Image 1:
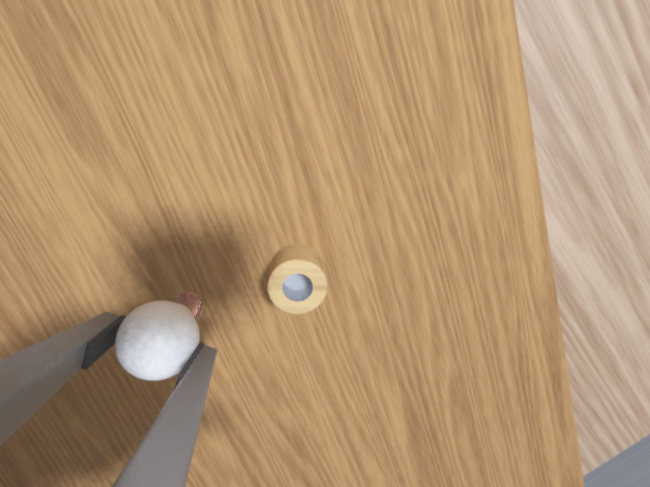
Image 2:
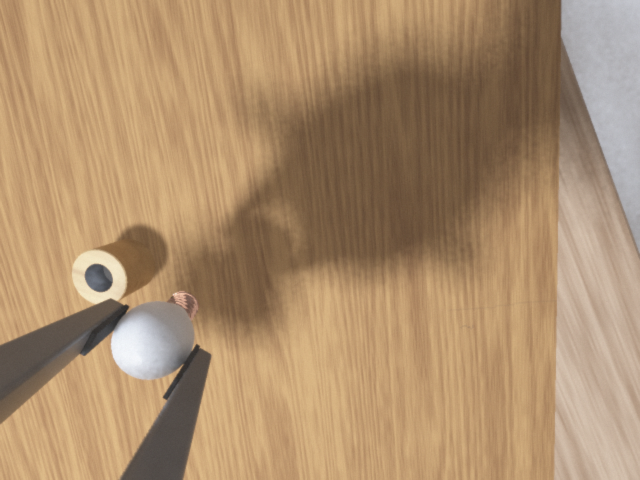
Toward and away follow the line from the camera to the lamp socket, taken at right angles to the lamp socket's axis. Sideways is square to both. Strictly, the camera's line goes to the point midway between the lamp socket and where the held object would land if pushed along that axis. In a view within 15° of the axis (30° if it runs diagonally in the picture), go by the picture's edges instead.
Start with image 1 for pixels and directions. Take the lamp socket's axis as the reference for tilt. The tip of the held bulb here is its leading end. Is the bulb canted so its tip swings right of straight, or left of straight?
Right
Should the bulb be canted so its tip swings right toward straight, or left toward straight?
Left
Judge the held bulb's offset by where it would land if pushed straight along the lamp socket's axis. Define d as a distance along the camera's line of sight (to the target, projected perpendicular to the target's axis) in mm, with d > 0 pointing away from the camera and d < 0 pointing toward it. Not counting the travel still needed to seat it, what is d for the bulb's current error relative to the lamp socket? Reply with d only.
14
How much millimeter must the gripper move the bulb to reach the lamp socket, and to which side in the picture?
40 mm to the right
